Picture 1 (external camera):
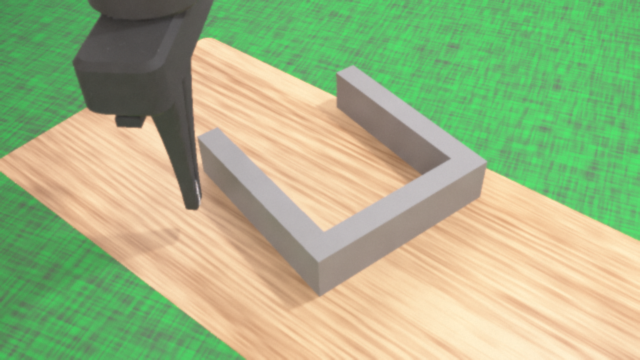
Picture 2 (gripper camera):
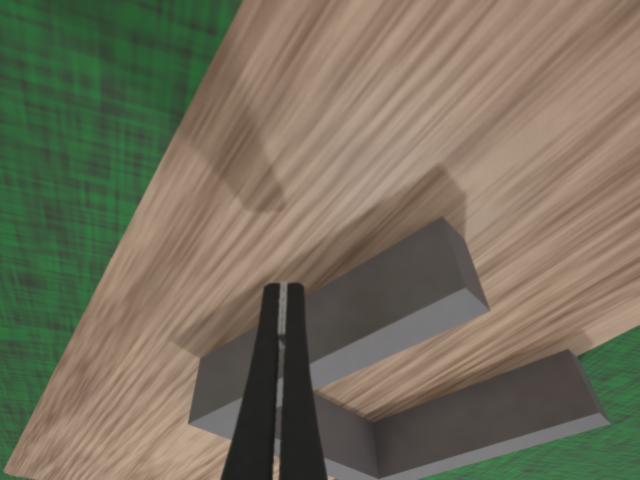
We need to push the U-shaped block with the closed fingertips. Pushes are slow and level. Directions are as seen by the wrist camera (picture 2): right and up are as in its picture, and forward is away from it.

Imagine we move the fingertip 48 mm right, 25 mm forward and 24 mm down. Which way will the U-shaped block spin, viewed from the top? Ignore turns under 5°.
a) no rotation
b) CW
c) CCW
b
